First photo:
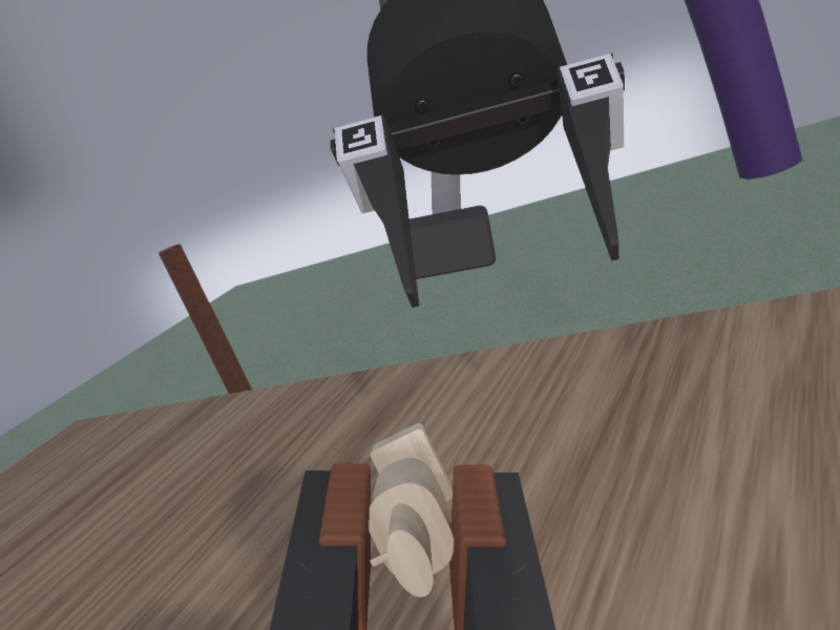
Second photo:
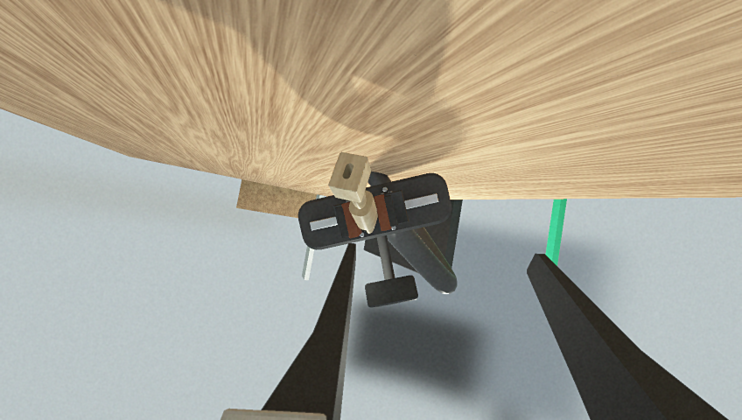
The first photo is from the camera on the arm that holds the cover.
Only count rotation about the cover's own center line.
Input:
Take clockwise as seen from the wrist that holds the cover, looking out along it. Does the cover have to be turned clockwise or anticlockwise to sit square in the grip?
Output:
Clockwise
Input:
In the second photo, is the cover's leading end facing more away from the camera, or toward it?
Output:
Toward
